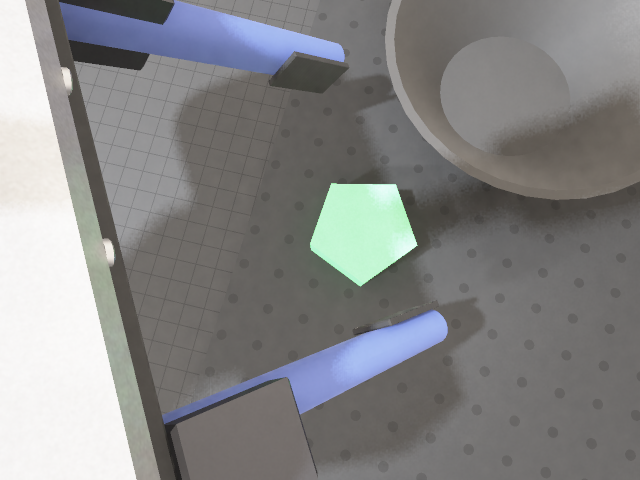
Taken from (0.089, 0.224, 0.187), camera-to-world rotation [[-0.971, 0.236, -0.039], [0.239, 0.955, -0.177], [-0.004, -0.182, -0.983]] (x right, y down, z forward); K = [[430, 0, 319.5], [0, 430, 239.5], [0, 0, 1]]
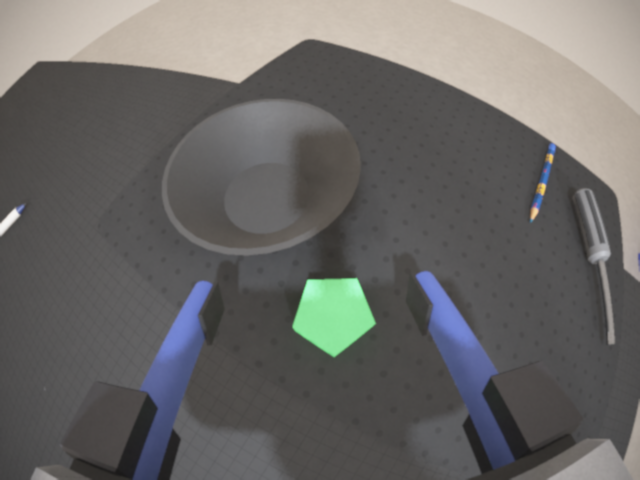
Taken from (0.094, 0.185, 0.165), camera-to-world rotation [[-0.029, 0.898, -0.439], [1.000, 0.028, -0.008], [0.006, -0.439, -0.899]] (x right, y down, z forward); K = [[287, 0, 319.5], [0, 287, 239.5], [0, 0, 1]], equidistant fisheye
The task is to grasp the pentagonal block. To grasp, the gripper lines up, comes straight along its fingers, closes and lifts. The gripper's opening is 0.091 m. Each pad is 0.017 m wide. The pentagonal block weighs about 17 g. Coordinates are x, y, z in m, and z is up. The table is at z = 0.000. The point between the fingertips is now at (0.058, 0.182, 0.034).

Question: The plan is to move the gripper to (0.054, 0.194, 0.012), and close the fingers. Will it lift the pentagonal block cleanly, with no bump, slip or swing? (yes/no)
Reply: yes
